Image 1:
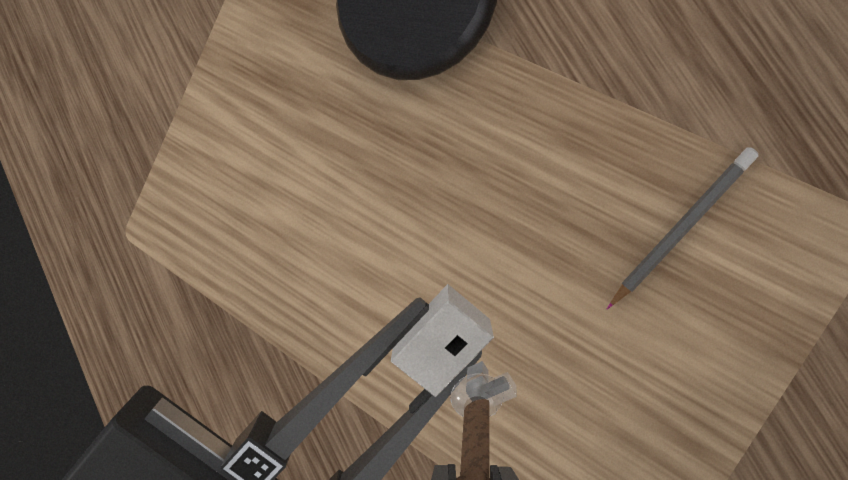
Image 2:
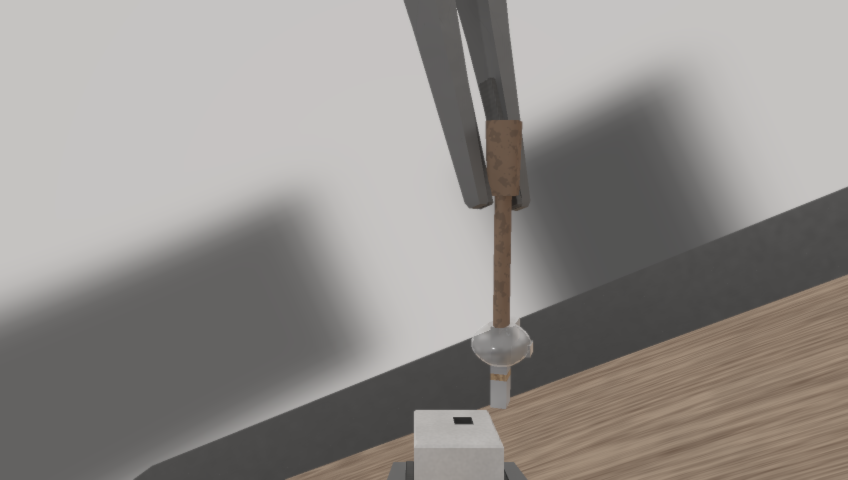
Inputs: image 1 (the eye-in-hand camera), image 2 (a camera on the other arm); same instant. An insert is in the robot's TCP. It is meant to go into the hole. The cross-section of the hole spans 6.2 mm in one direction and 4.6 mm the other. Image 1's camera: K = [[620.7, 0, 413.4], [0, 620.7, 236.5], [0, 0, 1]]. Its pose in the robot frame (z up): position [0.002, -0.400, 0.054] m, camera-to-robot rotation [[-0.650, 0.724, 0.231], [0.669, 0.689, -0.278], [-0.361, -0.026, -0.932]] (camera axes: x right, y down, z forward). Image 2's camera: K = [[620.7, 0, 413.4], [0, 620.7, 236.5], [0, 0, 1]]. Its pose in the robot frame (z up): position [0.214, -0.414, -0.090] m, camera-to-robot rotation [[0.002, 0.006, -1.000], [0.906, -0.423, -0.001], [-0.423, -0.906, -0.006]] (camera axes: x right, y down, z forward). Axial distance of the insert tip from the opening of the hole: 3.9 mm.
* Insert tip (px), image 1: (477, 368)
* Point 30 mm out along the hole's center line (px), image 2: (463, 297)
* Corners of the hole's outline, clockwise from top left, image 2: (452, 416), (471, 416), (473, 424), (454, 424)
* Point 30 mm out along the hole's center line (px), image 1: (459, 392)
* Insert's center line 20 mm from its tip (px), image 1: (476, 406)
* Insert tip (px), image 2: (500, 404)
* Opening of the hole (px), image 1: (456, 345)

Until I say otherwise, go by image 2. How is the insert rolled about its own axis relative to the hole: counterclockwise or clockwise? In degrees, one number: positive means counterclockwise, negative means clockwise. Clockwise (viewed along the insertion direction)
-18

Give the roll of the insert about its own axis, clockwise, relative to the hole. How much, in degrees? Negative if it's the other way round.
18

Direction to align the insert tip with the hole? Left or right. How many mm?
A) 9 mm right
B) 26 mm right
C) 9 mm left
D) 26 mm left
C
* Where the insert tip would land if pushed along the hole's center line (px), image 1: (477, 363)

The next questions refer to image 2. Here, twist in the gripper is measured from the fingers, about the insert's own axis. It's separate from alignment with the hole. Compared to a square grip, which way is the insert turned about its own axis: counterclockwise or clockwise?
Counterclockwise
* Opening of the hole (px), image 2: (463, 420)
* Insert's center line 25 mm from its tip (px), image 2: (501, 303)

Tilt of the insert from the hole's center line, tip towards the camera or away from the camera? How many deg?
7° away
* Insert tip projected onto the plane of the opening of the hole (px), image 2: (500, 420)
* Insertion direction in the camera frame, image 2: [0.00, 1.00, -0.01]
